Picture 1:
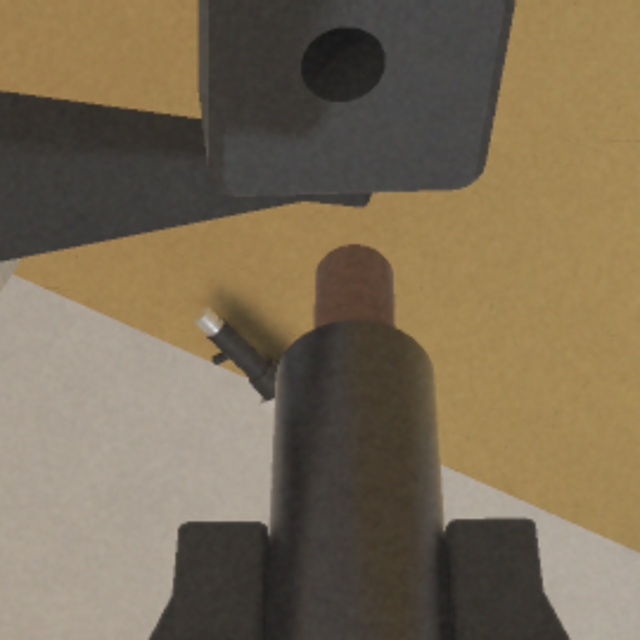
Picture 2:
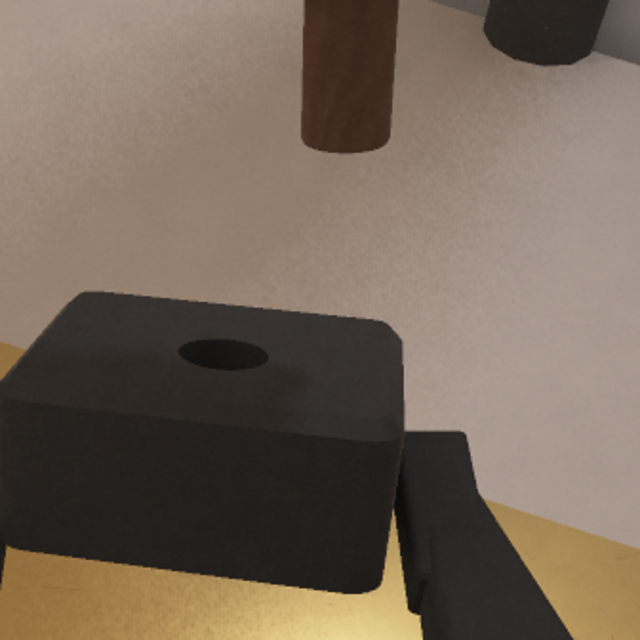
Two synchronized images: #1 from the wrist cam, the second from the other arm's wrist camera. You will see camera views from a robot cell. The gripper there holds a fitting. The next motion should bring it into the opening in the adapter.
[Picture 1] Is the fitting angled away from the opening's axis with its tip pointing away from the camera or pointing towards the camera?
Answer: away

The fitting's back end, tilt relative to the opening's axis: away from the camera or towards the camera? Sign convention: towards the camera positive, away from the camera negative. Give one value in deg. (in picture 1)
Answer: 6

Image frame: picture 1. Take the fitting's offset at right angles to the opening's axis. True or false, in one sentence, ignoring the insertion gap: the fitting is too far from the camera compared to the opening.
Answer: True, it is too far from the camera.

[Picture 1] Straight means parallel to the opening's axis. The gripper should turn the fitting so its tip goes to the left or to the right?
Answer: So the tip goes to the left.
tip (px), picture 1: [354, 274]
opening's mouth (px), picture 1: [343, 65]
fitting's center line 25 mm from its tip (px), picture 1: [355, 416]
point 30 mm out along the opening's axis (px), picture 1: [379, 221]
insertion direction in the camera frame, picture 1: [-0.14, -0.79, 0.59]
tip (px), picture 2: [345, 140]
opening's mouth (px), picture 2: [223, 354]
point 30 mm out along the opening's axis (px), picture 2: [243, 90]
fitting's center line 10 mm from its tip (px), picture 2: [349, 43]
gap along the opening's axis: 25.9 mm
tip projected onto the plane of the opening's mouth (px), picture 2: [319, 368]
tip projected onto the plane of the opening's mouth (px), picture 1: [326, 141]

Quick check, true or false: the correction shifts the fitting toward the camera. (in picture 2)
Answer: False

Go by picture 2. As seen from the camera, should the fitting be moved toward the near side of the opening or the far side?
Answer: far

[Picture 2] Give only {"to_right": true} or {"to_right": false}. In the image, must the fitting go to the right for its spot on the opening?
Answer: {"to_right": false}

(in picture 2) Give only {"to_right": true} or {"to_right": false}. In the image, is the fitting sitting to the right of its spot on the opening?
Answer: {"to_right": true}

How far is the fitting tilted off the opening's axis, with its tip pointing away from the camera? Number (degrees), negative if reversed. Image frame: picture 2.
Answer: 8

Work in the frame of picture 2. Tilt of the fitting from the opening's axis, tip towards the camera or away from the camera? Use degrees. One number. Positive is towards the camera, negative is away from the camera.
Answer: -8
